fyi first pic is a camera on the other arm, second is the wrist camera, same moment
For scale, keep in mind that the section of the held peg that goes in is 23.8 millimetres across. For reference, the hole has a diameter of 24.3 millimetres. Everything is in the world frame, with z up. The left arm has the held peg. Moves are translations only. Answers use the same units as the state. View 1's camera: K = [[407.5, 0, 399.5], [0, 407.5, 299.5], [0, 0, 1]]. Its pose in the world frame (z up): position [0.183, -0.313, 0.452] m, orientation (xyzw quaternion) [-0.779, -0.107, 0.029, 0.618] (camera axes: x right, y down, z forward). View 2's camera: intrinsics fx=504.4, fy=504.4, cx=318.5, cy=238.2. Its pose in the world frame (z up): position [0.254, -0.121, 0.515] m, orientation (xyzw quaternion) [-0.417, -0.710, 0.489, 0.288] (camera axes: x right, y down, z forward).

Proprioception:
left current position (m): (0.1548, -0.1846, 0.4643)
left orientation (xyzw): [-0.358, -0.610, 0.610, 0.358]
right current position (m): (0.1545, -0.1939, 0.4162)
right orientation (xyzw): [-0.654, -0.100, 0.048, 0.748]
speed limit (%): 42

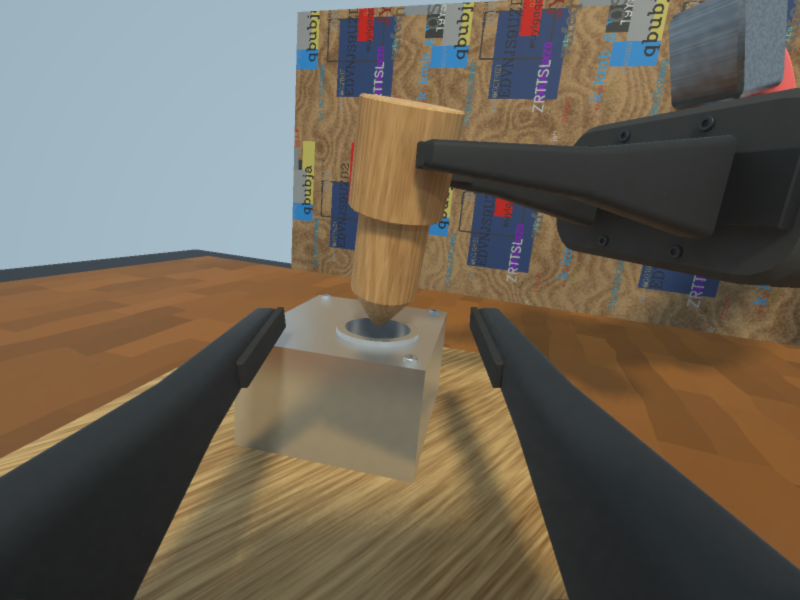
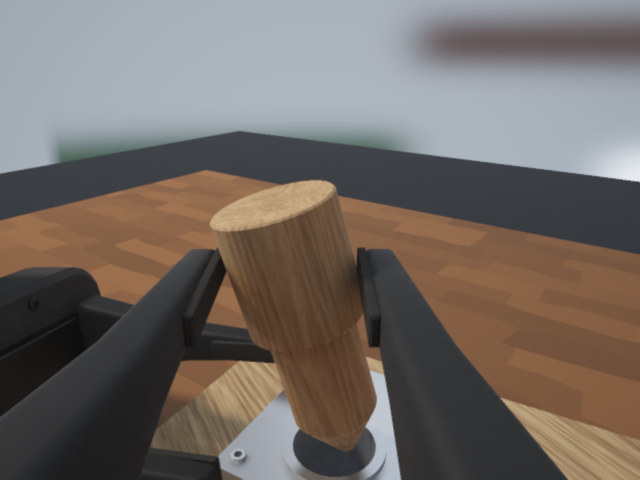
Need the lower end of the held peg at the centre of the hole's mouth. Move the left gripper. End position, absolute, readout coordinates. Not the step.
(0.1556, -0.1884, 0.4635)
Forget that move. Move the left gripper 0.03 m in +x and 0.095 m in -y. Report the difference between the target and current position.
(0.0300, -0.0950, 0.0000)
